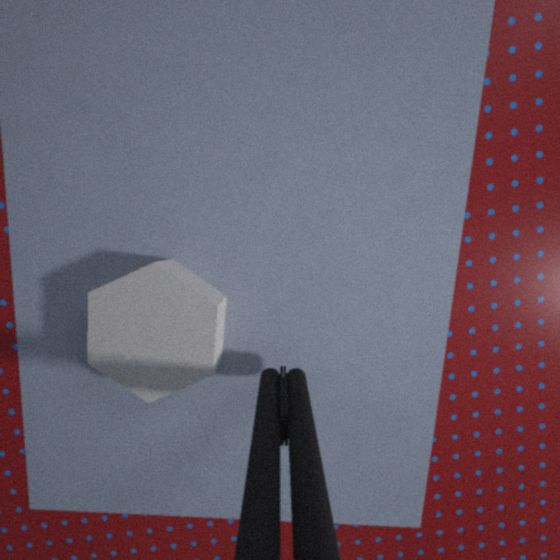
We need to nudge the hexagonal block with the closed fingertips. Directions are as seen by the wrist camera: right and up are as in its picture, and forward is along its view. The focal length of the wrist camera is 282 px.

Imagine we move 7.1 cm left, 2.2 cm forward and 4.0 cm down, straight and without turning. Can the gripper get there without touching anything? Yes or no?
No
